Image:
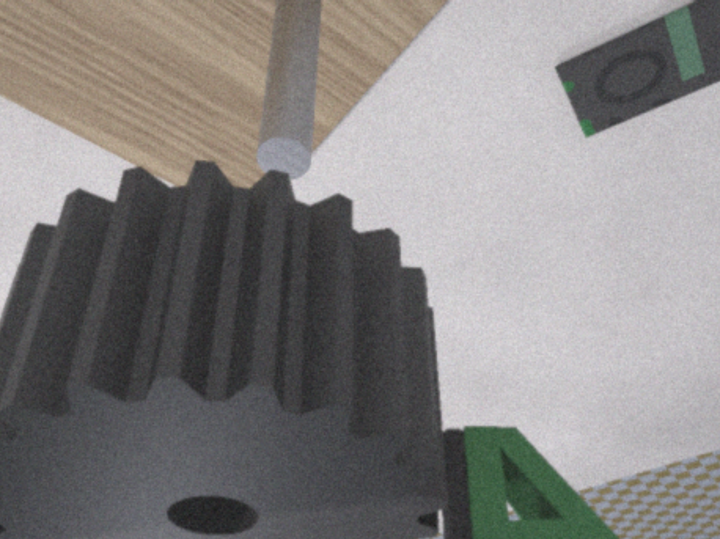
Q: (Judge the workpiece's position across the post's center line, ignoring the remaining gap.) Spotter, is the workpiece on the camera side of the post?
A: Yes
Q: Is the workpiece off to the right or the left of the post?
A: It's off to the left.
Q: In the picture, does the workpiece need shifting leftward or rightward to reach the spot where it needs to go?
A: It needs shifting rightward.
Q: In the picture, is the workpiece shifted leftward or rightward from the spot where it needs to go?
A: It's shifted leftward.
